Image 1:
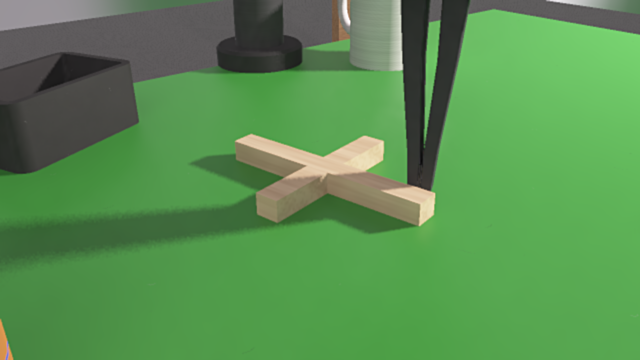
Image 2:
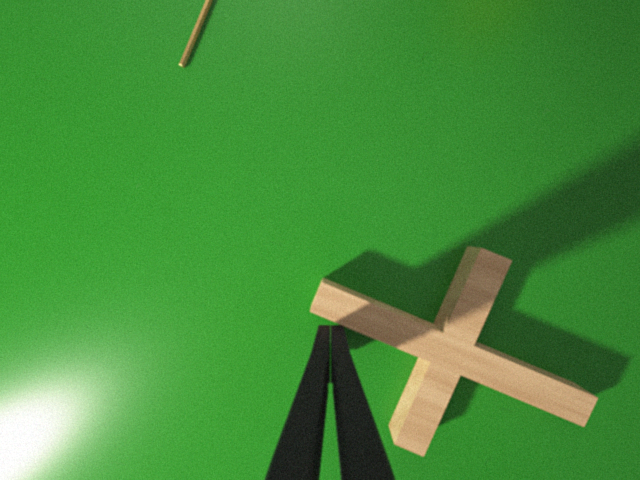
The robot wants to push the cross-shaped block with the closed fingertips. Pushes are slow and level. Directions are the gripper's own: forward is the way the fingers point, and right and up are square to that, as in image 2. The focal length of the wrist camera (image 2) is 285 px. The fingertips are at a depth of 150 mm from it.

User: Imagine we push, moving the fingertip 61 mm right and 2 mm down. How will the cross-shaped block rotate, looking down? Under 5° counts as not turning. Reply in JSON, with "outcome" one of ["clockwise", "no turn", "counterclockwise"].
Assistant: {"outcome": "no turn"}

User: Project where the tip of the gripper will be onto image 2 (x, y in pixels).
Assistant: (448, 348)
